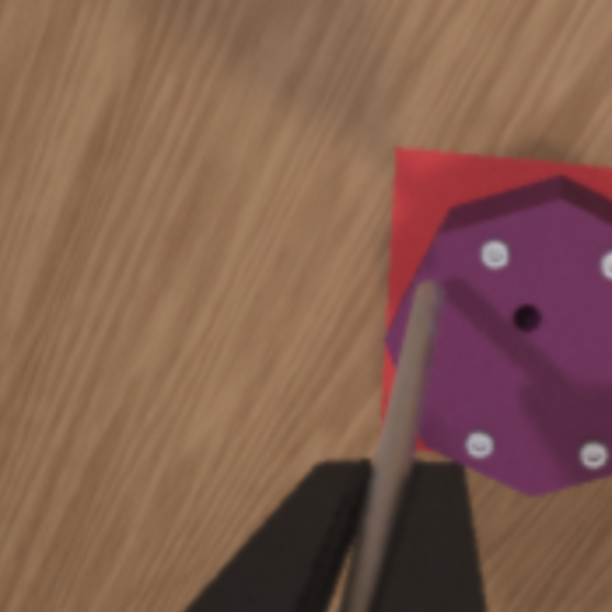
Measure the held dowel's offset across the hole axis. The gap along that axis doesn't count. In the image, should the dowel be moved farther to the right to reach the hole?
Yes

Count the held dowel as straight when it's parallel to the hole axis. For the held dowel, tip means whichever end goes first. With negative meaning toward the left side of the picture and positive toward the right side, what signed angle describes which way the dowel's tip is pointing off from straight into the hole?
-3°

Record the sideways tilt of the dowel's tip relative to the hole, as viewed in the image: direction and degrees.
Left, 3°

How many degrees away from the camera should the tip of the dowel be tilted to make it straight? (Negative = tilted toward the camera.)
7°

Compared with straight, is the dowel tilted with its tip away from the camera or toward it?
It's tilted with its tip toward the camera.

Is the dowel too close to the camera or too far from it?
Too close

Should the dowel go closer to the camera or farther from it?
Farther
